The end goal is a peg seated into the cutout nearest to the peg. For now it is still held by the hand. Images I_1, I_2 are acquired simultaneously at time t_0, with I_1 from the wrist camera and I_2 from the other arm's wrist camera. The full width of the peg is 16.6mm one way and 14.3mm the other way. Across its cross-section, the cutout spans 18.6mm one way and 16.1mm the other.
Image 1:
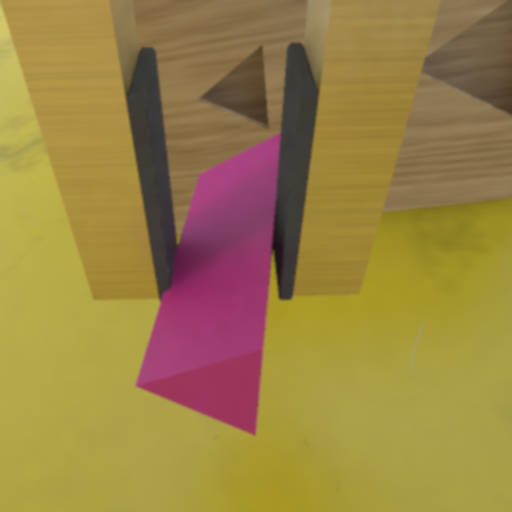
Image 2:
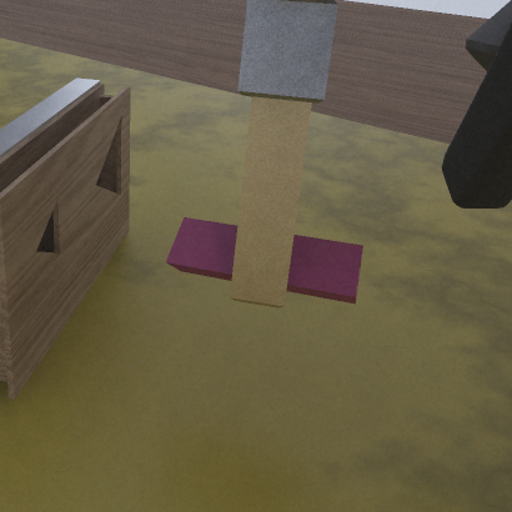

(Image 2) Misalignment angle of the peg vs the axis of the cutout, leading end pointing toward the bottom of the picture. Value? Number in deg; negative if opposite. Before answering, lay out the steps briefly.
Leading end at (177, 250)
30 mm back along its center line: (285, 269)
If it were straight, that would be at (286, 267)
The difference has a component of 1.6 px toward the bottom of the picture
At about 3.79 px/mm, that's 1.6 / 3.79 = 0.4 mm
Its rear end leans asin(0.4 / 30) = 1° that way, so its leading end points toward the top of the picture
Answer: -1

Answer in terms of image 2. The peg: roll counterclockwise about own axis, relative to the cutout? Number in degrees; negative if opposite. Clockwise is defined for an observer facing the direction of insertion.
-8

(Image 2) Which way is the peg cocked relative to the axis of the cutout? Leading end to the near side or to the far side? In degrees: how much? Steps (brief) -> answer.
If it were straight, the peg would be seen about 79° from end-on
It's seen about 74° from end-on
Its rear end leans 79 - 74 = 5° to the near side, so its leading end points to the far side
Answer: 5° to the far side

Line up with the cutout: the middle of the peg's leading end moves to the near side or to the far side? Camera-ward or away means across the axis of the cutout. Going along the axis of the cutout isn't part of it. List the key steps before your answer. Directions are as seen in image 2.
Image 2: leading end at (177, 250), cutout at (51, 234)
Image 1: leading end at (251, 176), cutout at (242, 93)
Let g be the gap along the axis, d the offset away from image 2's camera, and s the offset downward in image 2
s ≈ -1.2 mm
In image 2 it looks 34.9 mm out along the axis: 0.93 g + 0.37 d = 34.9
In image 1 it looks 1.9 mm across the axis (right is positive): 0.92 d - 0.38 s = 1.9
Solving: g = 36.9 mm, d = 1.6 mm
Answer: Near side
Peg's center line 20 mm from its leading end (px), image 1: (241, 243)
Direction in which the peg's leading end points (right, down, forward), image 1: [0.13, -0.74, 0.66]
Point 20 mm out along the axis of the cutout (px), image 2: (117, 245)
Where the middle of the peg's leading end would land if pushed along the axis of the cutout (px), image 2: (54, 230)
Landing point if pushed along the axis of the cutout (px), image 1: (251, 90)

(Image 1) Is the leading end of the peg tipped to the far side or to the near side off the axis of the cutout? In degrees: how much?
1° to the far side
